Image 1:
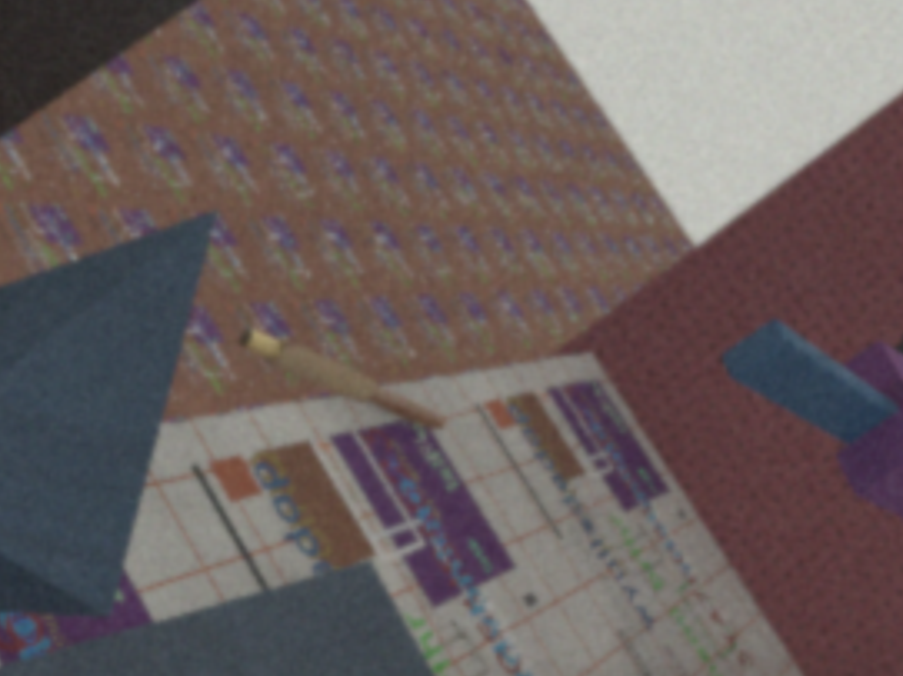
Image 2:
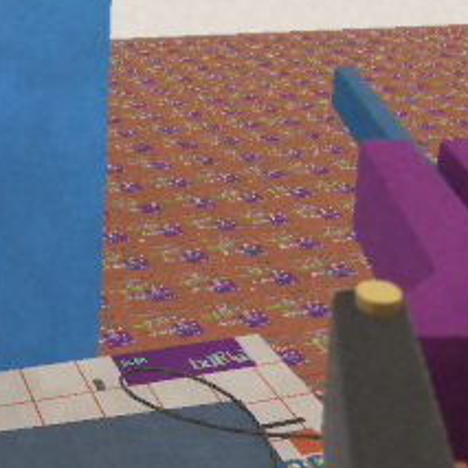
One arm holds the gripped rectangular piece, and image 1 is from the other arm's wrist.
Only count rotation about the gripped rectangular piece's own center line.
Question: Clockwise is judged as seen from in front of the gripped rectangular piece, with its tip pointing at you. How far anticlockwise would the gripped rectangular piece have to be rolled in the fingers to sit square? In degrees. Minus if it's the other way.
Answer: 0
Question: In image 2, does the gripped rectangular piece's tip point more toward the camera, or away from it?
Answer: Away
